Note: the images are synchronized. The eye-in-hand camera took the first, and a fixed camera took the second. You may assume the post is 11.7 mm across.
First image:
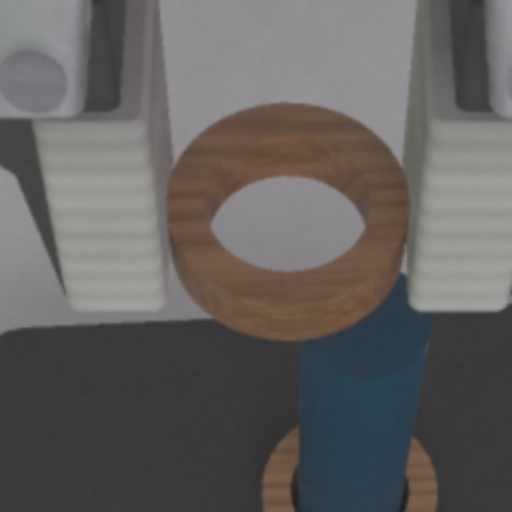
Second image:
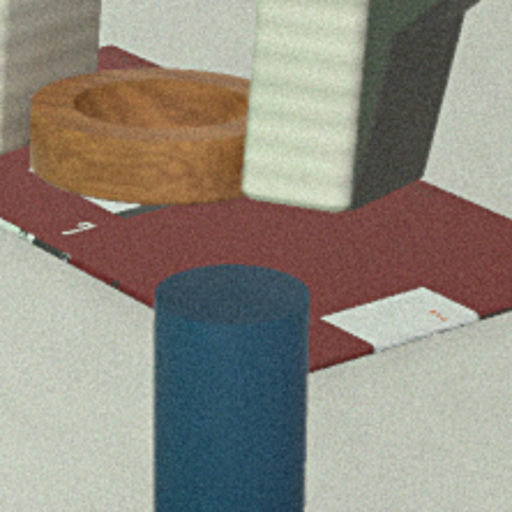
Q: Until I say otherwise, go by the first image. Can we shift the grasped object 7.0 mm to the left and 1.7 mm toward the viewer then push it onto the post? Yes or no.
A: No. That move goes the wrong way. Tilt the grasped object's back end 3.8° toward the viewer, pivoting on its bottom. Shift the grasped object 7.0 mm to the right and 1.7 mm toward the viewer. Then guide it straight on.
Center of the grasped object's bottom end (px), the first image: (287, 241)
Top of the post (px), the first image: (365, 319)
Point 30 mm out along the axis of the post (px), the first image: (389, 75)
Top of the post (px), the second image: (231, 293)
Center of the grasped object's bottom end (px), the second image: (159, 166)
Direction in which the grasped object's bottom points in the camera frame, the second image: [0.01, 0.92, 0.39]
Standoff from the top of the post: 8.4 mm
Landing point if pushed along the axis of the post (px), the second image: (159, 269)
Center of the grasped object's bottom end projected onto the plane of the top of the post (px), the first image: (287, 299)
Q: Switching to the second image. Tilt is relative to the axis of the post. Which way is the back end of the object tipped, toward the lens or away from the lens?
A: Away from the lens
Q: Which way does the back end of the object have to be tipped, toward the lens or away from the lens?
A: Toward the lens
